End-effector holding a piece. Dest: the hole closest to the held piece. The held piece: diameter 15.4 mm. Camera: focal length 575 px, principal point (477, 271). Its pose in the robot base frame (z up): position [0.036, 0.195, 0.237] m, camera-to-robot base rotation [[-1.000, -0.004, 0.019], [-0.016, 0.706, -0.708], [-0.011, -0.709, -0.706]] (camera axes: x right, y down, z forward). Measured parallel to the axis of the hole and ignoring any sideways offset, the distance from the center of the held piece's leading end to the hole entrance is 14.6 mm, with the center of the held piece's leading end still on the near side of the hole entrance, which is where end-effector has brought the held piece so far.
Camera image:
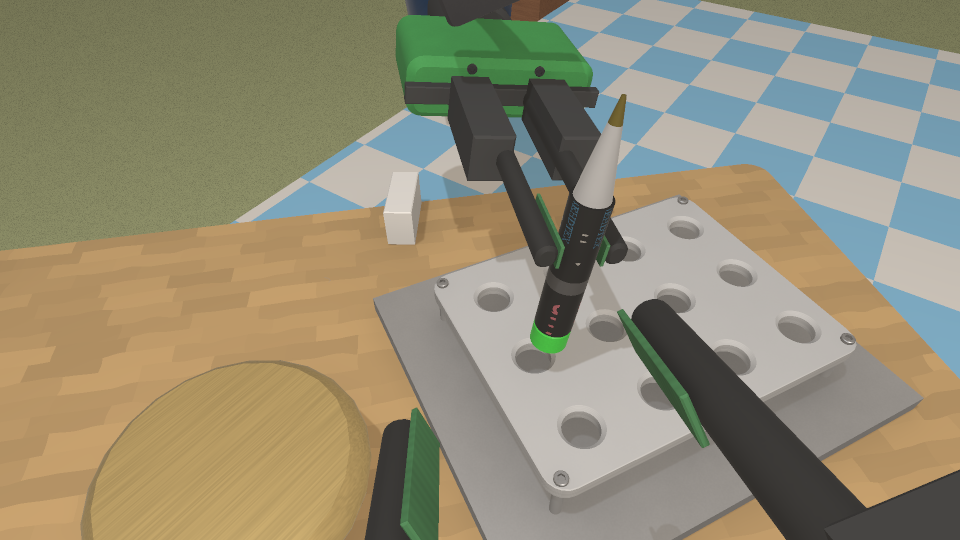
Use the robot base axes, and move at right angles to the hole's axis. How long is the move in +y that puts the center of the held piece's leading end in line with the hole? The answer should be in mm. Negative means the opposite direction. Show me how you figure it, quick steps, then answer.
Move right ≈ -5.4 mm, along [-0.99, 0.15, 0.00]
Move away from the camera ≈ 2.7 mm, along [-0.15, -0.99, 0.00]
y: -5.4 × 0.15 + 2.7 × -0.99 = -3.5 mm
So: -3.5
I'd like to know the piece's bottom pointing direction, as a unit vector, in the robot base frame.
[0.13, 0.04, -0.99]
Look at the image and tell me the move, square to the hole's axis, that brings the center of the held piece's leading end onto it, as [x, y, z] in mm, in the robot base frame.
[4.9, -3.4, 0.0]
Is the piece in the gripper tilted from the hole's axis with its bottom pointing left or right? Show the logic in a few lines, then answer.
Bottom at (547, 340)
50 mm back along its center line: (576, 248)
If it were straight, that would be at (558, 251)
The difference has a component of 17.5 px right
At about 2.86 px/mm, that's 17.5 / 2.86 = 6.1 mm
Its top leans asin(6.1 / 50) = 7° that way, so its bottom points left
So: Left
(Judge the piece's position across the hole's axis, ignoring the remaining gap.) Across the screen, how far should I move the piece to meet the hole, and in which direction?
5.4 mm to the left
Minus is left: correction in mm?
-5.4 mm
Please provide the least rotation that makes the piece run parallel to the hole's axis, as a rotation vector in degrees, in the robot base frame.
[-3, 7, 0]
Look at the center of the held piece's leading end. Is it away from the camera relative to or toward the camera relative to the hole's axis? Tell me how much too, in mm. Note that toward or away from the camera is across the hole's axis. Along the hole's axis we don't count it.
Toward, 2.7 mm
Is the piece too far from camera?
No
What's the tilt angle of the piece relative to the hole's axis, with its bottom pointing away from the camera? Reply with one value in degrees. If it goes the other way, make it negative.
-4
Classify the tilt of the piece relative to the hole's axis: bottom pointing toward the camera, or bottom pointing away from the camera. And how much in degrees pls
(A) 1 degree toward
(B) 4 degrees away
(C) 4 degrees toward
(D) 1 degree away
C
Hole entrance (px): (533, 355)
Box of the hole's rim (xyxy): [515, 340, 551, 370]
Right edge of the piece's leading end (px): (563, 343)
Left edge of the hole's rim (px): (515, 352)
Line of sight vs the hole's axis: 37 degrees
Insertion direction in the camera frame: [0.01, 0.71, 0.71]
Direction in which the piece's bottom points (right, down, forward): [-0.12, 0.73, 0.67]
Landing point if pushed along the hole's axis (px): (545, 361)
